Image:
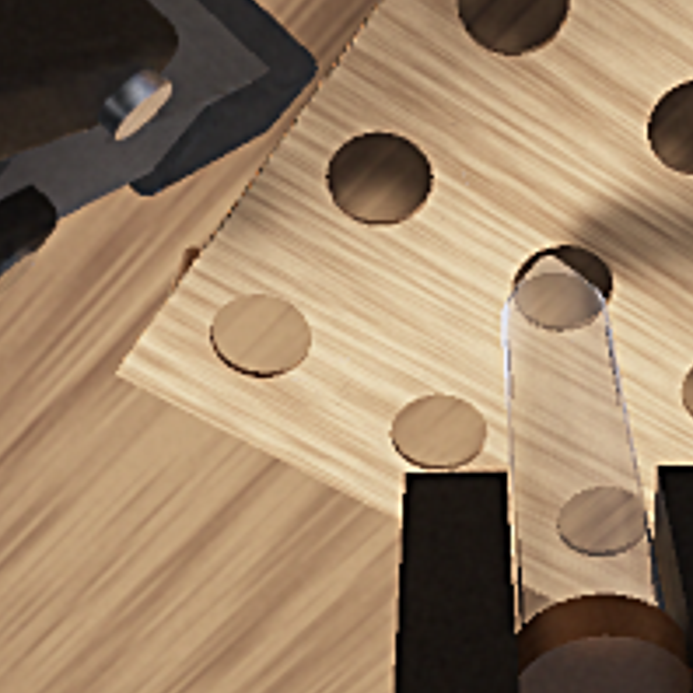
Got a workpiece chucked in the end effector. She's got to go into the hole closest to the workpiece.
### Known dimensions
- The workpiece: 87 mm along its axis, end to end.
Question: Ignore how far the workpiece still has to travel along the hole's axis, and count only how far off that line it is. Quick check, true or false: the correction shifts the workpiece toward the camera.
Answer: False
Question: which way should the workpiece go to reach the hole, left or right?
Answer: right
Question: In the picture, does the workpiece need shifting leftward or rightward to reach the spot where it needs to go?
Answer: It needs shifting rightward.
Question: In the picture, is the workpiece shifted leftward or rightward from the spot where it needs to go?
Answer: It's shifted leftward.
